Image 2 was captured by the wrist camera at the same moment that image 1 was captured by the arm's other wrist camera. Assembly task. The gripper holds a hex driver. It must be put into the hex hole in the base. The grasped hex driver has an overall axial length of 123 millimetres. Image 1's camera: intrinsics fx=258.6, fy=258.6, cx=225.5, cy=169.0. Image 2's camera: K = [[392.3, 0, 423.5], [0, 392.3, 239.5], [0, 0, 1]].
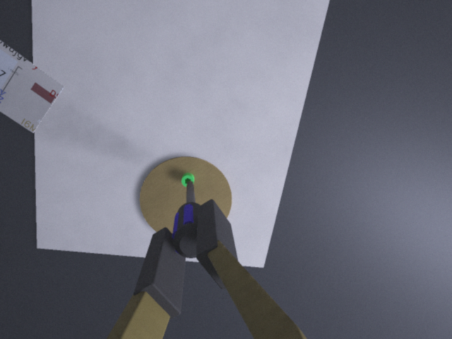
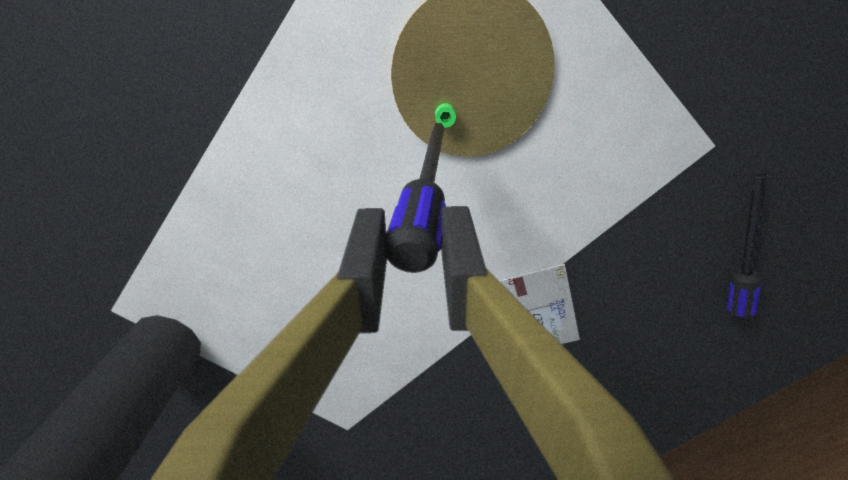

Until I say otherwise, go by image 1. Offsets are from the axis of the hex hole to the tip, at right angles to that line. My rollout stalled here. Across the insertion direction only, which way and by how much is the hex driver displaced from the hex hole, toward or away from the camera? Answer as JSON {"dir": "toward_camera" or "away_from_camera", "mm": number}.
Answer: {"dir": "toward_camera", "mm": 4.1}

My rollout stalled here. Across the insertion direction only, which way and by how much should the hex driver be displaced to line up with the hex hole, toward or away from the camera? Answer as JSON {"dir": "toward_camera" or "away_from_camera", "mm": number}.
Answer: {"dir": "away_from_camera", "mm": 4.1}

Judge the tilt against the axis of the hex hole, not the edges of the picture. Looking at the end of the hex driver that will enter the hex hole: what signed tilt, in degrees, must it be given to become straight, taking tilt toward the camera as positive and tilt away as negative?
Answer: 6°

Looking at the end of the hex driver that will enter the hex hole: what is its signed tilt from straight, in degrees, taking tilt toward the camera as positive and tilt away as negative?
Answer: -6°

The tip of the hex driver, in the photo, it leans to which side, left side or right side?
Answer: left
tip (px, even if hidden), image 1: x=190, y=183
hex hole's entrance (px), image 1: x=187, y=181
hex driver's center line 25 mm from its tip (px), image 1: x=190, y=190
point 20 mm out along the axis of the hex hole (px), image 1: x=187, y=188
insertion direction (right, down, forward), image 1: [-0.10, -0.28, 0.95]
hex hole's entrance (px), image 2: x=445, y=117
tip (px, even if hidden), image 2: x=438, y=127
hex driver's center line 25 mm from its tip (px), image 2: x=435, y=143
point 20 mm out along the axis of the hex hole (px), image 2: x=446, y=125
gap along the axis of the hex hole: 17.8 mm
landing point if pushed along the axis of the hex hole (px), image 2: x=438, y=119
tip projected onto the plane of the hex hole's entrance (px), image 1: x=190, y=177
